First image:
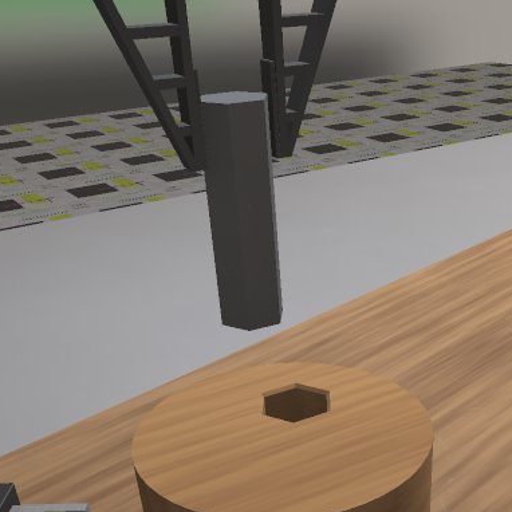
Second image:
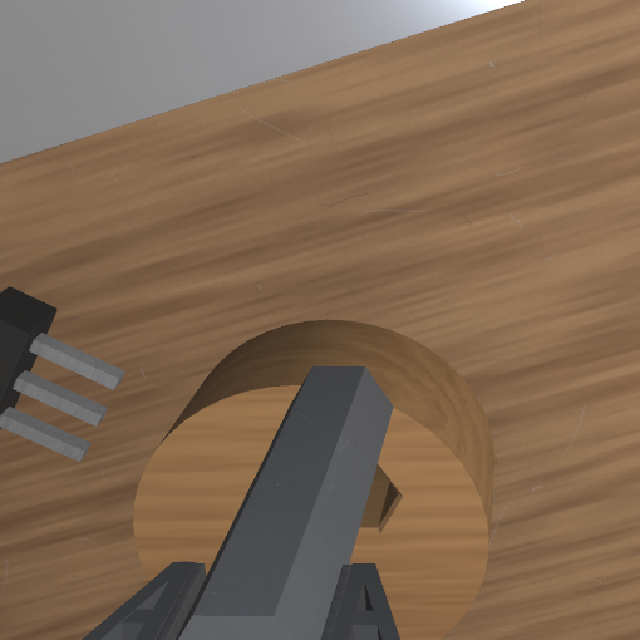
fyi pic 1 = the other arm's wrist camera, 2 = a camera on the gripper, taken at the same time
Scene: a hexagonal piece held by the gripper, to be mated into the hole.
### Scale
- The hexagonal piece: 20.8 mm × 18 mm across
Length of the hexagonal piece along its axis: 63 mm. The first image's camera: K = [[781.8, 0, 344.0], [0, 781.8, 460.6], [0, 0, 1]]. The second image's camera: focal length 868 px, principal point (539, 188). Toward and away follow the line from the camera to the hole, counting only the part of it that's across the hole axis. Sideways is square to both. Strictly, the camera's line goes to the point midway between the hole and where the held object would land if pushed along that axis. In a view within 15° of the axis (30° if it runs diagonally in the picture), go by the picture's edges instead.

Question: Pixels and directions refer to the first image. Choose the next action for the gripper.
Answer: Move the hexagonal piece 10 mm right and 31 mm toward the camera. Then guide it straight in.
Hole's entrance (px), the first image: (294, 402)
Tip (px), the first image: (252, 317)
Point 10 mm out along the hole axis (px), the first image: (292, 371)
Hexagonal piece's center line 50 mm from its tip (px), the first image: (237, 149)
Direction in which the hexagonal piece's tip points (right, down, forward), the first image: [0.02, 0.83, 0.55]
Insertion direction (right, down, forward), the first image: [0.02, 0.83, 0.55]
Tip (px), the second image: (341, 406)
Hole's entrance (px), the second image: (350, 497)
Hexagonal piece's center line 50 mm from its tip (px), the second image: (269, 594)
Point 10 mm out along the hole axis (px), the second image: (341, 527)
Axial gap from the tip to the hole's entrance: 14 mm
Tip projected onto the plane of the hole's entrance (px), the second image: (355, 370)
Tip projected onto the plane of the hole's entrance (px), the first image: (256, 358)
